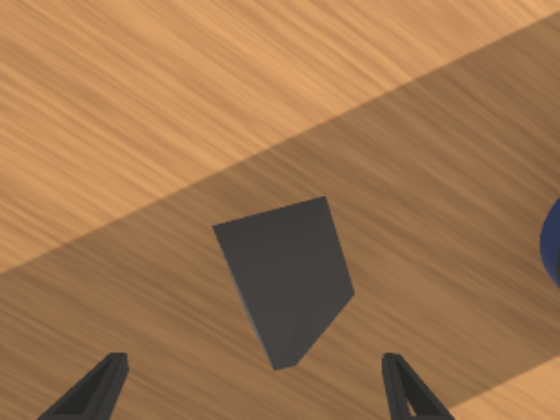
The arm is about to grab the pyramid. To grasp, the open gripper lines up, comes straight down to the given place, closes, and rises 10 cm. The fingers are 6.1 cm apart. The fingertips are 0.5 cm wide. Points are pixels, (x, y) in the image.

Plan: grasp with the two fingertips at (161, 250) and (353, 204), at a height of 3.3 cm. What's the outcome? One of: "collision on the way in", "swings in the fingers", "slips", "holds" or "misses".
misses
